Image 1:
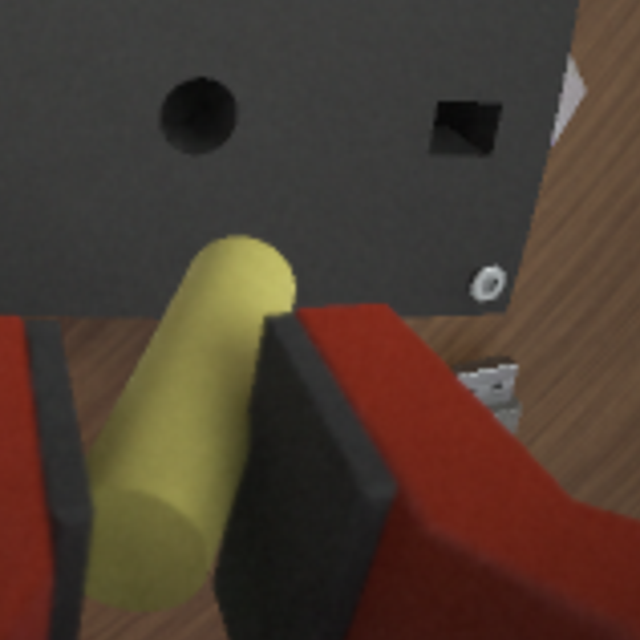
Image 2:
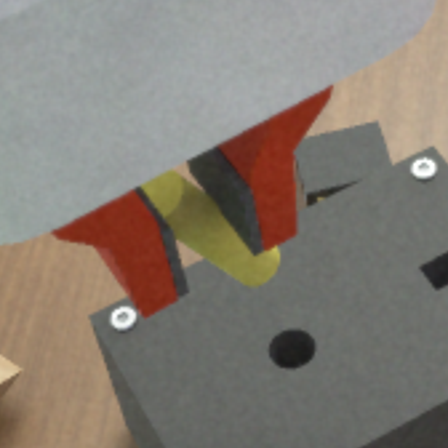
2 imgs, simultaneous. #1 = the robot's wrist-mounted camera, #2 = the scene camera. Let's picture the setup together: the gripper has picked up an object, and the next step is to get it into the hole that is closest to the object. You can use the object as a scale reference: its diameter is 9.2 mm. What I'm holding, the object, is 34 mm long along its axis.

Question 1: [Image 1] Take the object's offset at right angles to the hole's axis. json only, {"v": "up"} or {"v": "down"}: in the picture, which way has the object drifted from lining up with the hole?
{"v": "down"}
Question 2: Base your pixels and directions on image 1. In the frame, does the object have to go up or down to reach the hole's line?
It has to go up in the frame.
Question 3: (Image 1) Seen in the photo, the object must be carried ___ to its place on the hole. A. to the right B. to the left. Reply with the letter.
A
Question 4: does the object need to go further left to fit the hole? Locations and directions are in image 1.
no
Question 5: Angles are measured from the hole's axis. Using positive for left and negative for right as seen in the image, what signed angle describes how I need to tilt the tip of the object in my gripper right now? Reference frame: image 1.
25°
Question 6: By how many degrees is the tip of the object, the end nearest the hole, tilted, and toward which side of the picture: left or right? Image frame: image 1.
25° to the right
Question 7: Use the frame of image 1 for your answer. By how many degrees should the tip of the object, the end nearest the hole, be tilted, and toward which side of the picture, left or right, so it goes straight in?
25° to the left
